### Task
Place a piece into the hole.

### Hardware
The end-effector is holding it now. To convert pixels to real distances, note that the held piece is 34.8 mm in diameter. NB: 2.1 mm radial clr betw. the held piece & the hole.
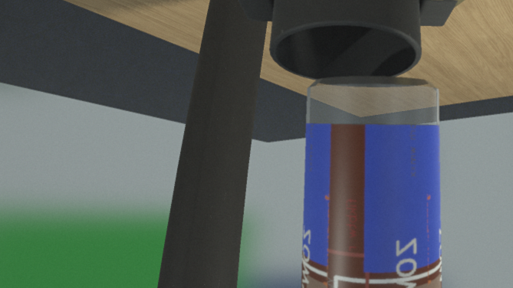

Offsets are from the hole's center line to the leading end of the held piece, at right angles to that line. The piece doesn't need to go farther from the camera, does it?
Yes, it does.

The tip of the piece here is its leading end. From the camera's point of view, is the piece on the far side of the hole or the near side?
The near side

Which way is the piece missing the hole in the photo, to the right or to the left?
It's missing it to the right.

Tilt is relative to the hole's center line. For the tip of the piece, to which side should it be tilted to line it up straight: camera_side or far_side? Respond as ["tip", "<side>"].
["tip", "far_side"]

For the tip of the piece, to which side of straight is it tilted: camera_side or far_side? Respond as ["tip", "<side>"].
["tip", "camera_side"]

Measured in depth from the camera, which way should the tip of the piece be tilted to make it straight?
Away from the camera
